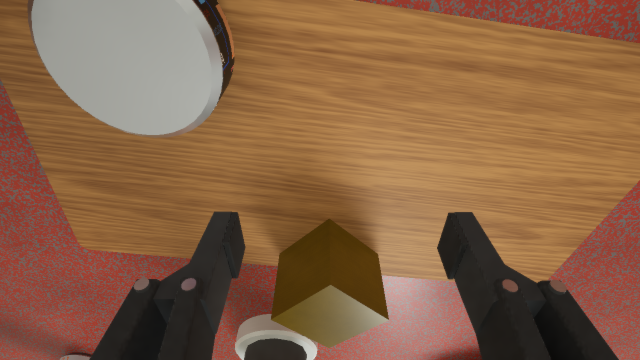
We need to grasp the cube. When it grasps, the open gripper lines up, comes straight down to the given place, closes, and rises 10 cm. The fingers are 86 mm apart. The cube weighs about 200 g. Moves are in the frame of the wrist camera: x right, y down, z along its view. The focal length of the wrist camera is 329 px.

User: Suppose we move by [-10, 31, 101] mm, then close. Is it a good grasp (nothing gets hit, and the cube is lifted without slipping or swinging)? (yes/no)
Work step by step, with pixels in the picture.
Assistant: Open fingertips: [260, 251] and [377, 251]
Their height above the table: 27 mm
Way in: clear.
The fingers overlap it by 33 mm from their tips.
They meet a corner or a slope.
That's too steep for friction to hold.
Answer: no

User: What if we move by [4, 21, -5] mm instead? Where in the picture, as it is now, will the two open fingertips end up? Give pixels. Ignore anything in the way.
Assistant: [249, 281] and [456, 282]

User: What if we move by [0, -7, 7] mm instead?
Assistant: [245, 211] and [436, 212]

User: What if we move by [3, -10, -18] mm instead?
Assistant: [237, 210] and [467, 211]

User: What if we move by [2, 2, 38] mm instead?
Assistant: [261, 223] and [418, 224]
